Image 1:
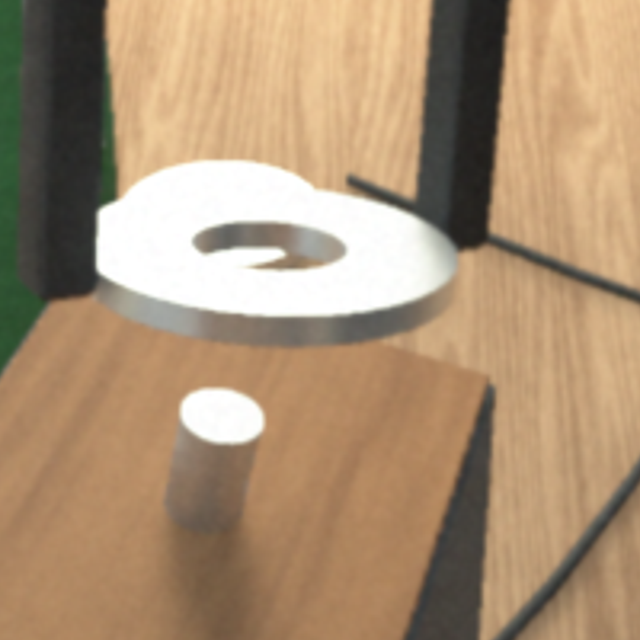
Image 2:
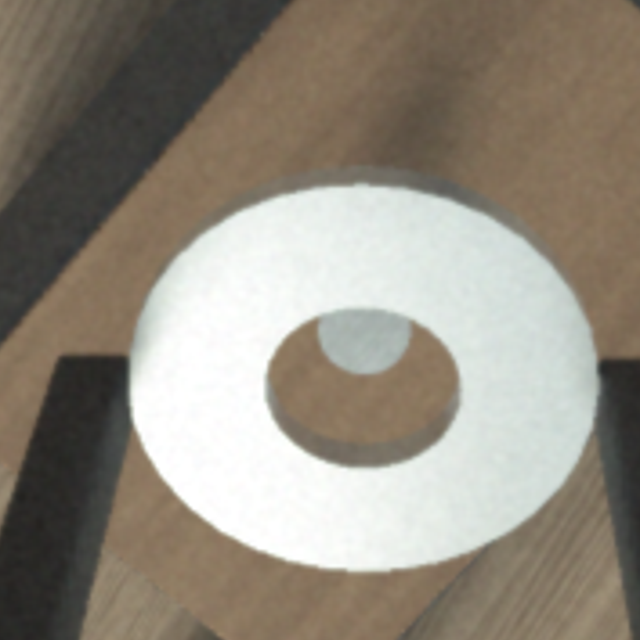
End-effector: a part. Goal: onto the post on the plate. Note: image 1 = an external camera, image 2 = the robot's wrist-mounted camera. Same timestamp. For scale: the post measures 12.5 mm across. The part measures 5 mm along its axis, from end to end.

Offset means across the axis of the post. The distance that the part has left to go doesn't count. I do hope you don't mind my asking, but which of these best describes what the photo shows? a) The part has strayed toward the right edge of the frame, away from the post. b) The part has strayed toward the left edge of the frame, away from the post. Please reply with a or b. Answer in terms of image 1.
a

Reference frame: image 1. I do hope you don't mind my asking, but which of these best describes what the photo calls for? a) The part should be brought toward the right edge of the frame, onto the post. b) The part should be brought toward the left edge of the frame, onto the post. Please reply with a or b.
b

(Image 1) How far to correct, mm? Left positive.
2.2 mm

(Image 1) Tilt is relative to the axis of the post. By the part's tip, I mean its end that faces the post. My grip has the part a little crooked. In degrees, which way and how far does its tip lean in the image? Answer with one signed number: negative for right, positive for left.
-8°

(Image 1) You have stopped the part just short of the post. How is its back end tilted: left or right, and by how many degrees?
Left, 8°

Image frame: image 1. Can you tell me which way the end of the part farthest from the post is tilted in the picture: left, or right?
Left

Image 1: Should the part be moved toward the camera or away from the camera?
away from the camera

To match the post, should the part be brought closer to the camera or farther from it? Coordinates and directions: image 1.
Farther

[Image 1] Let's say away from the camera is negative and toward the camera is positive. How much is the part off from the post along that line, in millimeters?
+4.6 mm

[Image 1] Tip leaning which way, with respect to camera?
Toward the camera.

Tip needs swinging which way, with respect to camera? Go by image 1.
Away from the camera.

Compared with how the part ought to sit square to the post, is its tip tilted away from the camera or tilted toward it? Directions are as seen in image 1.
Toward it
